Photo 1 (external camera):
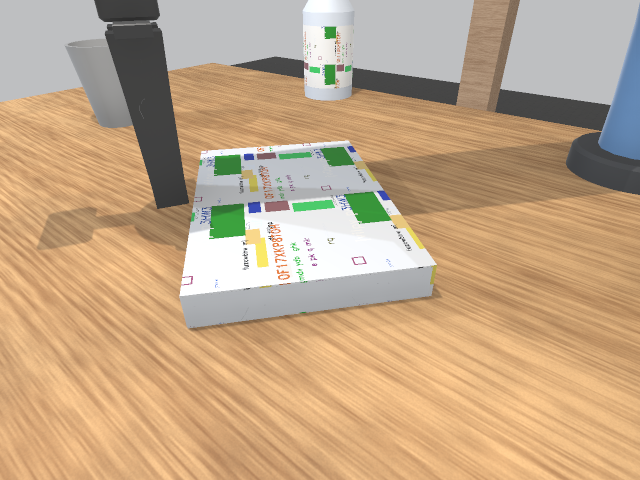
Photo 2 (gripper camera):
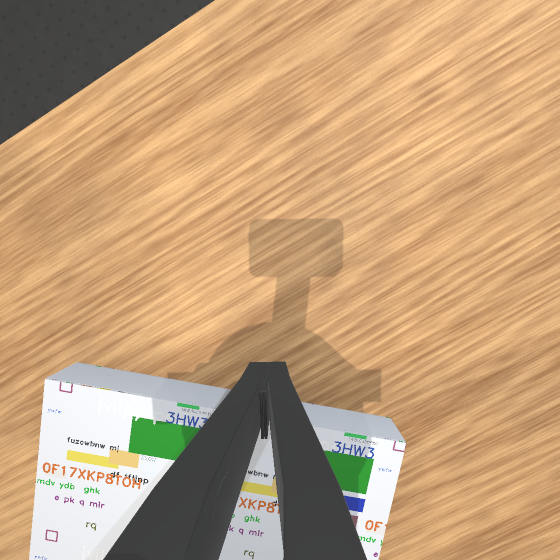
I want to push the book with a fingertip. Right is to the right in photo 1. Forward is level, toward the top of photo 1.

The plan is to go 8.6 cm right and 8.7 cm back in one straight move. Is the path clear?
No.
